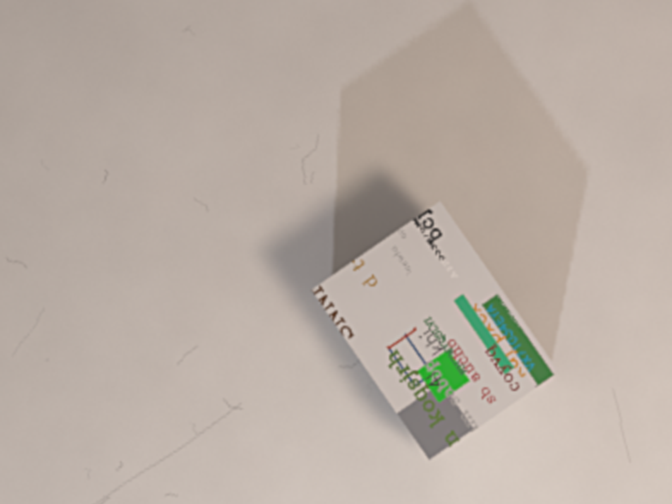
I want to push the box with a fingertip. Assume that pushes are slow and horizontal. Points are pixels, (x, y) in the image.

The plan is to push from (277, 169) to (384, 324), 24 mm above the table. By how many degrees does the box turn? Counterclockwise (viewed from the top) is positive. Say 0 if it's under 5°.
15
